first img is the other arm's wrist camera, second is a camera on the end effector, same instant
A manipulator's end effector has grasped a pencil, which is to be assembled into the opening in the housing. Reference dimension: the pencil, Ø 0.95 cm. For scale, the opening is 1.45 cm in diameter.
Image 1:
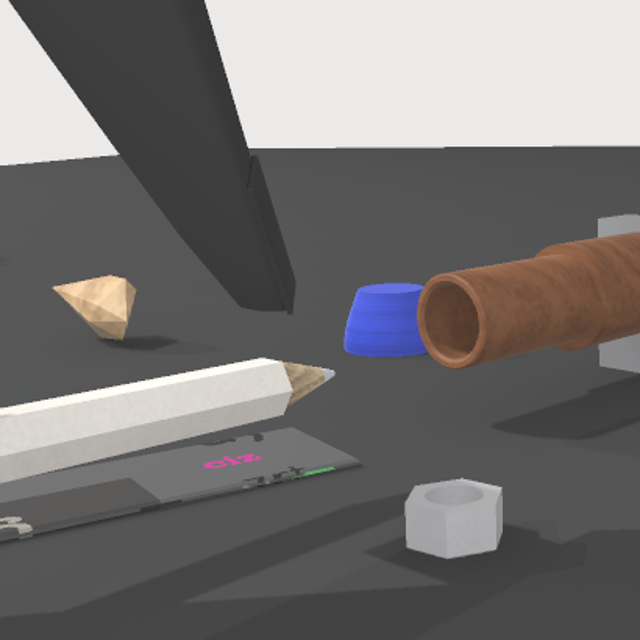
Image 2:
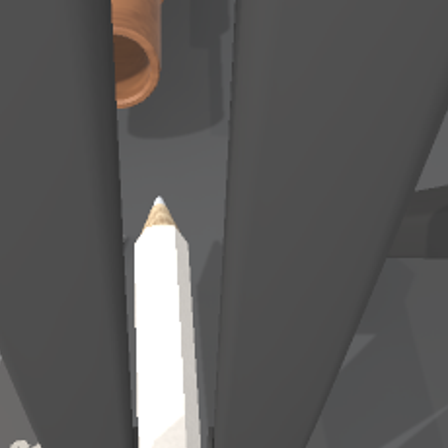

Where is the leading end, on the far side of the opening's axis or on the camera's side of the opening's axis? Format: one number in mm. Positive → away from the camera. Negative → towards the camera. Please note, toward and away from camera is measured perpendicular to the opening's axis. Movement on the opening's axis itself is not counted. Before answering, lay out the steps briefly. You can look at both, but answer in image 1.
Image 1: leading end at (333, 373), opening at (449, 321)
Image 2: leading end at (159, 198), opening at (114, 70)
Let g be the gap along the axis, d the offset away from image 1's camera, and s the offset downward in image 1
s ≈ 4.3 mm
In image 1 it looks 19.8 mm out along the axis: 0.72 g + 0.69 d - 0.01 s = 19.8
In image 2 it looks 9.3 mm across the axis (right is positive): -0.93 d + 0.36 s = 9.3
Solving: g = 35.5 mm, d = -8.3 mm
So: -8.3
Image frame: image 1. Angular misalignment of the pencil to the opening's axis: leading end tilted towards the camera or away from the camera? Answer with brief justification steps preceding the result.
Leading end at (333, 373)
50 mm back along its center line: (38, 437)
If it were straight, that would be at (32, 443)
The difference has a component of 7.0 px towards the camera
At about 3.49 px/mm, that's 7.0 / 3.49 = 2.0 mm
Its tail end leans asin(2.0 / 50) = 2° that way, so its leading end points away from the camera
So: away
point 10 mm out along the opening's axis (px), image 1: (409, 330)
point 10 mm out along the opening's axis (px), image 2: (112, 102)
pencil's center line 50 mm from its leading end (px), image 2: (168, 411)
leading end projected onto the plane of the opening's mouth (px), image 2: (160, 79)
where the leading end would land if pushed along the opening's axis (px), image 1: (484, 337)
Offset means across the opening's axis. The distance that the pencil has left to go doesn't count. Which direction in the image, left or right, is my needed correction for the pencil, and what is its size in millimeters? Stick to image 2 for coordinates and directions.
Left, 9.2 mm
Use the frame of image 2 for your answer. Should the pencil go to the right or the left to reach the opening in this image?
The left
